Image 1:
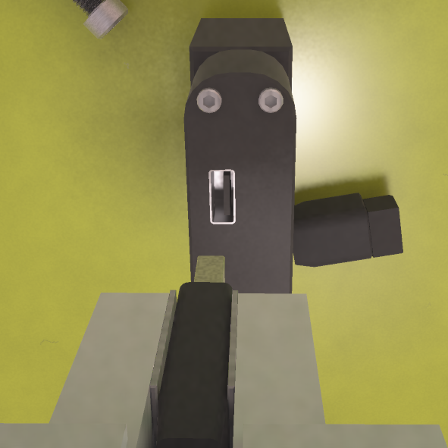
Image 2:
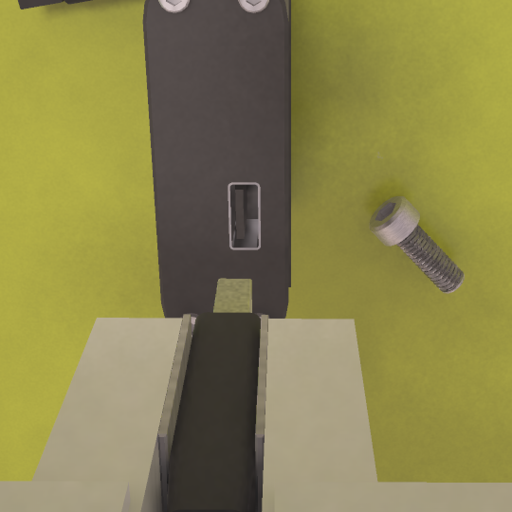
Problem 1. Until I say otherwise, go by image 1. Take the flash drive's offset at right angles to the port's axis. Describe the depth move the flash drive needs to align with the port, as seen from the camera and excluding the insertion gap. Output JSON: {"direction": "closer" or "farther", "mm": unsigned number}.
{"direction": "closer", "mm": 0.9}
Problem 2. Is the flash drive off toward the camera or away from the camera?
away from the camera
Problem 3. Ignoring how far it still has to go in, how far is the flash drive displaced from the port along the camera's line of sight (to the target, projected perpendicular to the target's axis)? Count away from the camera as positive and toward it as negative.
+0.9 mm
